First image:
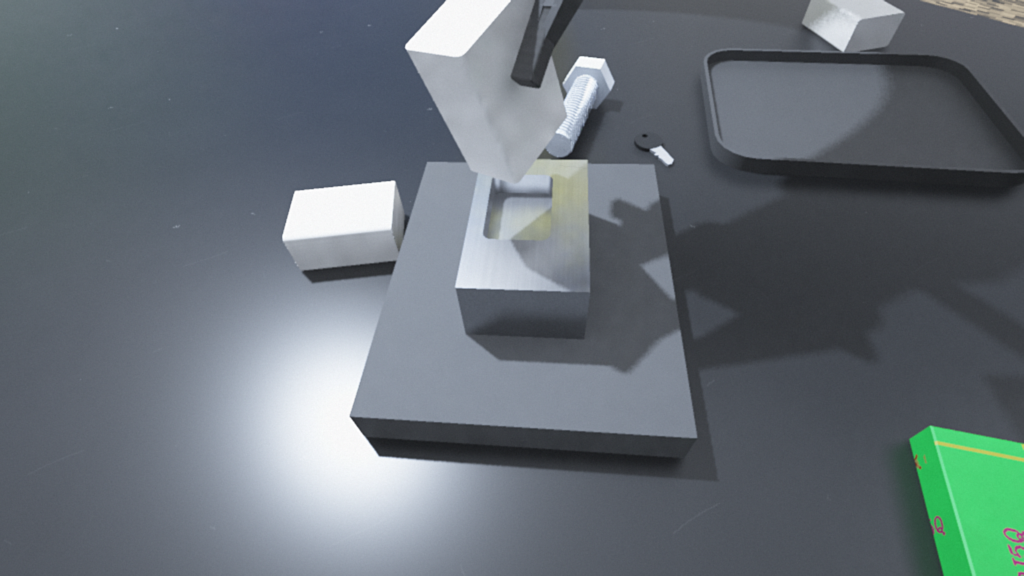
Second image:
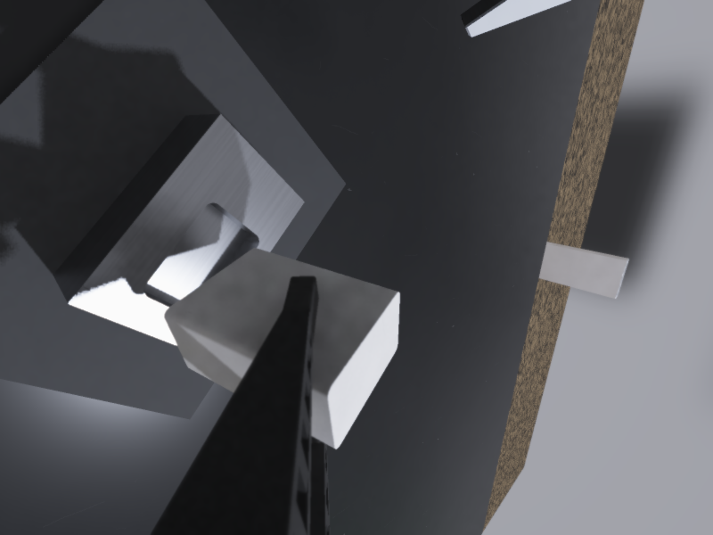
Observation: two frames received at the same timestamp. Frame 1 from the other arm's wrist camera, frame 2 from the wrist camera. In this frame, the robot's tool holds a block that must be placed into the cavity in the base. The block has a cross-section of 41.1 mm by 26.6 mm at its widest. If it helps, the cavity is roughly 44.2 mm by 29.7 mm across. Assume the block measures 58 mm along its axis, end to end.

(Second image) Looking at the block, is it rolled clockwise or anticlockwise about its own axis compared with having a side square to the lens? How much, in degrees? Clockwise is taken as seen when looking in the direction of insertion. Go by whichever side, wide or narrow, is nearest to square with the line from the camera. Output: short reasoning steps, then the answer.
Across its leading end, its midline runs from (176, 343) to (263, 273)
Square to the camera, that would run from (197, 360) to (250, 253)
So it's rolled about 35° clockwise
Final answer: 35° clockwise
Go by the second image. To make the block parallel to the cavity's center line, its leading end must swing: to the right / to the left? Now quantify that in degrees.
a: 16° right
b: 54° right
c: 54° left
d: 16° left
a
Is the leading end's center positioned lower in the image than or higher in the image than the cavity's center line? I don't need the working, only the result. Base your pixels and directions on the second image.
lower
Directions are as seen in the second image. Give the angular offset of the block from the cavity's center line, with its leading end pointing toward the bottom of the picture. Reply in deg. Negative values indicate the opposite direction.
-5
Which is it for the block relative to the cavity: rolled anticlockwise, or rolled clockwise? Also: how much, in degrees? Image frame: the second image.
31° clockwise
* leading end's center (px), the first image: (518, 142)
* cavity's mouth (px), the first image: (519, 205)
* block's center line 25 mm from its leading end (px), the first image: (499, 94)
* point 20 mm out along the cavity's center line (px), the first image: (517, 169)
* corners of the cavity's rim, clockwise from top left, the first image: (492, 174), (553, 175), (550, 240), (481, 238)
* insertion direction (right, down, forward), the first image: [0.05, 0.62, 0.78]
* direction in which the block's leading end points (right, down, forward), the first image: [0.31, 0.49, 0.81]
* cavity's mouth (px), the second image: (207, 263)
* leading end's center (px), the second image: (225, 304)
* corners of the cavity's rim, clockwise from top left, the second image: (211, 198), (262, 239), (203, 323), (139, 293)
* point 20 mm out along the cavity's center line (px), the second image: (230, 277)
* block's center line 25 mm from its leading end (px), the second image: (280, 327)
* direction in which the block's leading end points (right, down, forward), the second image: [-0.87, -0.26, 0.41]
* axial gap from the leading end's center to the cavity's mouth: 27.3 mm
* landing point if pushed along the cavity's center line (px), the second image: (193, 282)
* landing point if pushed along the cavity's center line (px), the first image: (521, 192)
